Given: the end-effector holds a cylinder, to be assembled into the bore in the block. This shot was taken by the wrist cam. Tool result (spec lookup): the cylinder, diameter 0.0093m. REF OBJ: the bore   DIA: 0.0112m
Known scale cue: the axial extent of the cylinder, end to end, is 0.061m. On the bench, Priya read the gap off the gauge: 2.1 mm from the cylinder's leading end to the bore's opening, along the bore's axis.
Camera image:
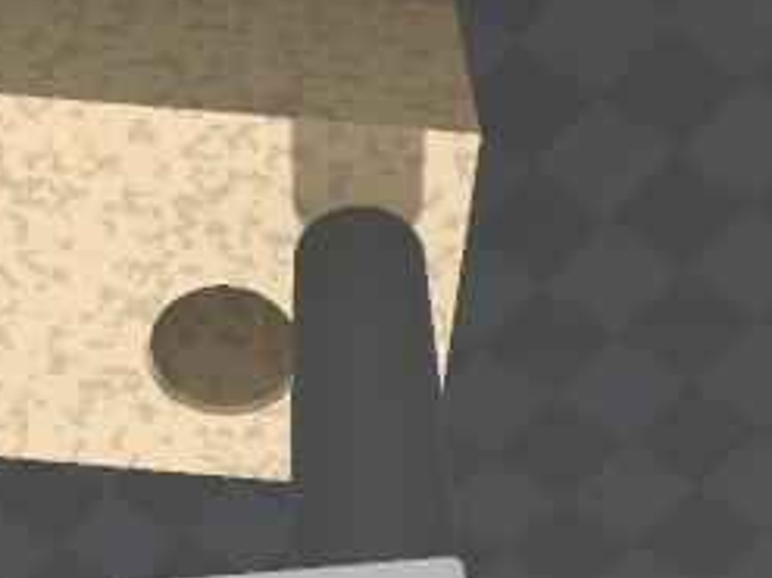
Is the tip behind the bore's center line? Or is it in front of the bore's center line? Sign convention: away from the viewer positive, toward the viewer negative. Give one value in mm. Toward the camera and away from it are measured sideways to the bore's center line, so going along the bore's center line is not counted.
-9.9

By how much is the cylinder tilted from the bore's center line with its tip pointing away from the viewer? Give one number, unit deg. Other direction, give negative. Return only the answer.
0
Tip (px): (359, 261)
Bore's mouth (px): (224, 351)
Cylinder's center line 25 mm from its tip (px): (373, 534)
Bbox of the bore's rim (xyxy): [149, 289, 298, 410]
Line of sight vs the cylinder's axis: 36°
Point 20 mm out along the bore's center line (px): (207, 562)
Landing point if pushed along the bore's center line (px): (358, 243)
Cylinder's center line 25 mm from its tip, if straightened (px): (373, 534)
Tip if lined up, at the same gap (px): (222, 370)
